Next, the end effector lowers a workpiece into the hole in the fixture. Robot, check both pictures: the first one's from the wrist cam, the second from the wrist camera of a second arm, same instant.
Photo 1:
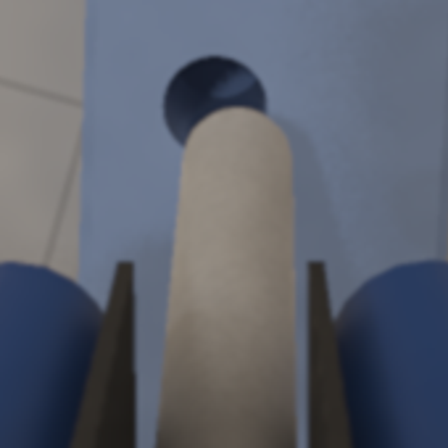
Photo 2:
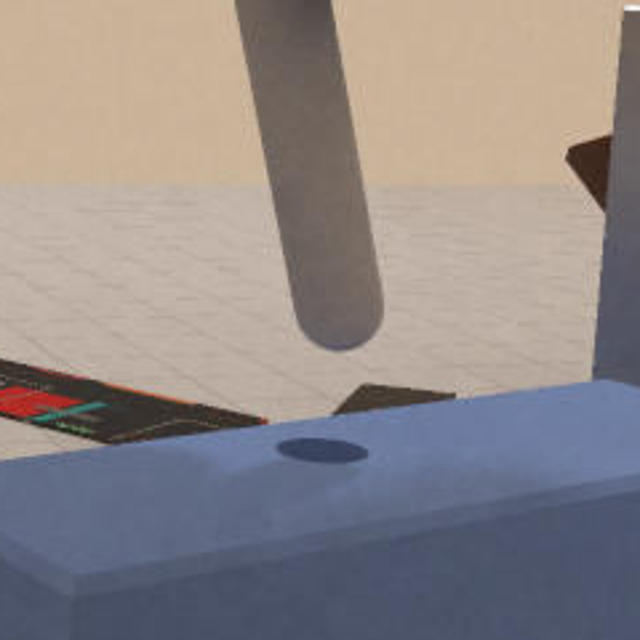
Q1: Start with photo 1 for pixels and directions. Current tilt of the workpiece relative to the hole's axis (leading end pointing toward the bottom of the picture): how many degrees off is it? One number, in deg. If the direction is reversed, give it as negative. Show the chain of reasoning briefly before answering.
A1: Leading end at (238, 134)
30 mm back along its center line: (228, 403)
If it were straight, that would be at (235, 267)
The difference has a component of 144.6 px toward the bottom of the picture
At about 16.38 px/mm, that's 144.6 / 16.38 = 8.8 mm
Its tail end leans asin(8.8 / 30) = 17° that way, so its leading end points toward the top of the picture
=> -17

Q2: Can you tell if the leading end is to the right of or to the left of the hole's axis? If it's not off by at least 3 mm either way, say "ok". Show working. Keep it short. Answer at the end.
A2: Leading end at (238, 134), hole at (215, 107)
Gap along the axis ≈ 10.2 mm
Pushed straight in, it lands at (239, 103)
Its miss has a component of 24.2 px to the right
Scale that way ≈ 12.05 px/mm
Offset = 24.2 / 12.05 = 2.0 mm
=> ok
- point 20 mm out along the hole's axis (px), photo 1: (209, 174)
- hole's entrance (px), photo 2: (322, 450)
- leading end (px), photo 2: (346, 347)
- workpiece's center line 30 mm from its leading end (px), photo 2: (288, 30)
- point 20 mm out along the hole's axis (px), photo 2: (335, 239)
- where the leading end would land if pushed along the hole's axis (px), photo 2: (339, 455)
